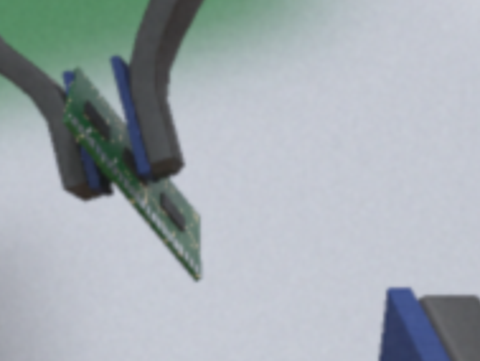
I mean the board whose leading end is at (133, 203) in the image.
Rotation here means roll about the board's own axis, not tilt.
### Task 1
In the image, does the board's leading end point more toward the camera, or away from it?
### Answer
Toward

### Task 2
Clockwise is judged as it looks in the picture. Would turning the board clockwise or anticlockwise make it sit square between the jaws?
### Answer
Clockwise
